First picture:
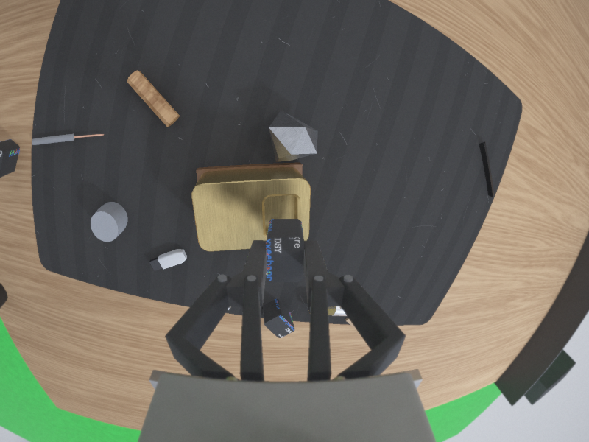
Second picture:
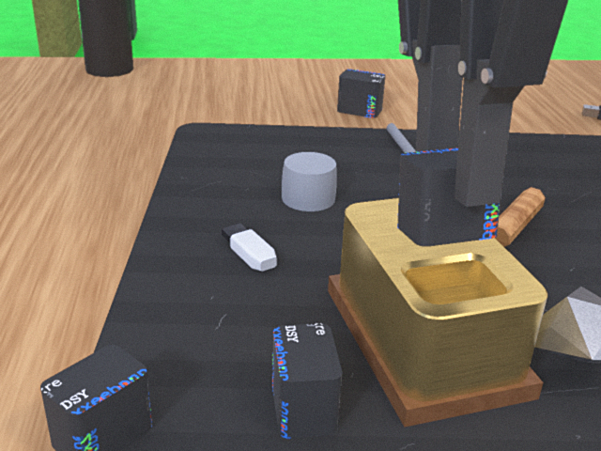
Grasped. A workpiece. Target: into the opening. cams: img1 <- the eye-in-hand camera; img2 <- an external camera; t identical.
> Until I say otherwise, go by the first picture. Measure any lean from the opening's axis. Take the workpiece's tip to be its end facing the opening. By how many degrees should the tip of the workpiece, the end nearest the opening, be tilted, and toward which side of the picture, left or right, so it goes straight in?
8° to the left
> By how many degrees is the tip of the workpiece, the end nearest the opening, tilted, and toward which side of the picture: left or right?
8° to the right
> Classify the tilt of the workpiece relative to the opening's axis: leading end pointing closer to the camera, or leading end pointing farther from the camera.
Farther
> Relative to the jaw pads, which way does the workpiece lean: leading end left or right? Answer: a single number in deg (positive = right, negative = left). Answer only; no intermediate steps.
0
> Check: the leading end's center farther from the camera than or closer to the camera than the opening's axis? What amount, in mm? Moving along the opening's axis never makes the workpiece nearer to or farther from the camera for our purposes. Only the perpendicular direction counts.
Farther, 7 mm
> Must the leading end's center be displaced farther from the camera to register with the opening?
No
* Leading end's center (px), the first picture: (285, 239)
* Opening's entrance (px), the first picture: (281, 218)
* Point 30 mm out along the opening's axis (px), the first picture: (287, 235)
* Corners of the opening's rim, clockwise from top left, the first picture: (264, 197), (298, 195), (297, 237), (266, 240)
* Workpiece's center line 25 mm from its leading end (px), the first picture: (285, 257)
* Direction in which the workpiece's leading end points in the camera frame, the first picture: [-0.03, -0.40, 0.92]
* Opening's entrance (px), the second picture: (456, 277)
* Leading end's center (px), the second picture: (446, 231)
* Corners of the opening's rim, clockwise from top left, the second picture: (401, 265), (480, 254), (513, 289), (429, 303)
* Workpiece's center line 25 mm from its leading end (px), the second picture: (451, 168)
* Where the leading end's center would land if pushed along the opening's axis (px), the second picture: (438, 279)
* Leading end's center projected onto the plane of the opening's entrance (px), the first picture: (281, 227)
